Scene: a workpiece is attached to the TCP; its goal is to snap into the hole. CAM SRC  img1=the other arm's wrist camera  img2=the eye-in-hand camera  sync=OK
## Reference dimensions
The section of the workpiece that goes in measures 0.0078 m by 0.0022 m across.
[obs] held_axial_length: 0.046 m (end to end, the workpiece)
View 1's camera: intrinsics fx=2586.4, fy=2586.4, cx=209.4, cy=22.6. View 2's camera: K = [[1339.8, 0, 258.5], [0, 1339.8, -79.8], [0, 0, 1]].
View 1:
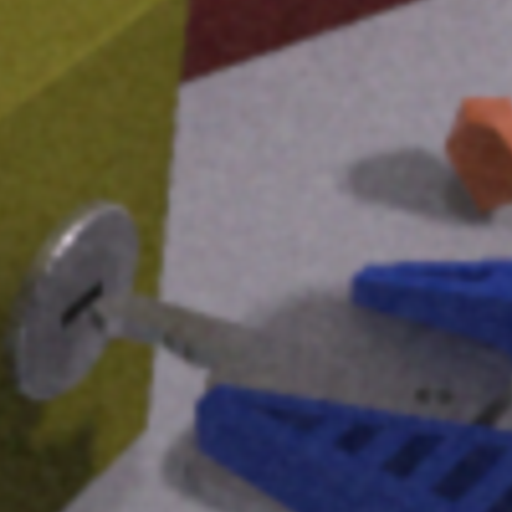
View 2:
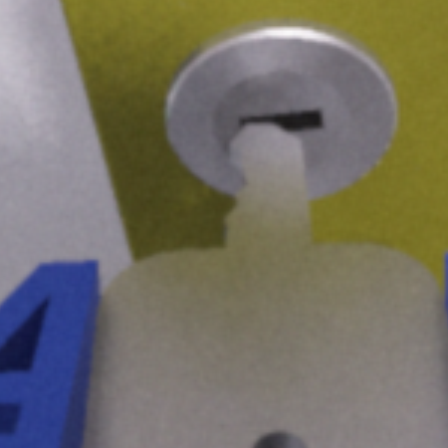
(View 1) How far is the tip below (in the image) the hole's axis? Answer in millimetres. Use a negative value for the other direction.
-0.1
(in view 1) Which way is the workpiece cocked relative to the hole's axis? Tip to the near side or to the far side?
far side
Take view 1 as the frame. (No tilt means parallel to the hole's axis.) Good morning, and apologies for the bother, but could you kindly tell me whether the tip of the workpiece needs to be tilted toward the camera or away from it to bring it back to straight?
Toward
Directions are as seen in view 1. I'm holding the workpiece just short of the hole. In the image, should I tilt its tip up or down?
Up
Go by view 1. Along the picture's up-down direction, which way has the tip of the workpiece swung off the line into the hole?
Downward
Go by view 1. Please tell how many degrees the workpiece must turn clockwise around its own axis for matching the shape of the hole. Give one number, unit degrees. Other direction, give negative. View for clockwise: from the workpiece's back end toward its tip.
-6.7
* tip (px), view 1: (96, 310)
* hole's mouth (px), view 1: (81, 304)
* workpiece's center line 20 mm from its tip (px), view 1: (255, 357)
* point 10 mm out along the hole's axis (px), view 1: (156, 338)
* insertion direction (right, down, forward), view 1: [-0.84, -0.34, 0.42]
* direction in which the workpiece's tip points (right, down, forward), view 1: [-0.87, -0.20, 0.45]
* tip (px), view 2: (259, 133)
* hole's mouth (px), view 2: (281, 123)
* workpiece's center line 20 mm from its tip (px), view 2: (267, 270)
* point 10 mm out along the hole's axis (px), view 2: (284, 195)
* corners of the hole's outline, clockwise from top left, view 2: (239, 118), (320, 108), (323, 128), (242, 137)
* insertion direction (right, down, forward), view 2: [-0.02, -0.56, 0.83]
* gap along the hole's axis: 3.2 mm
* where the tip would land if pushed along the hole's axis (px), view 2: (258, 111)
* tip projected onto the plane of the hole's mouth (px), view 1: (72, 299)
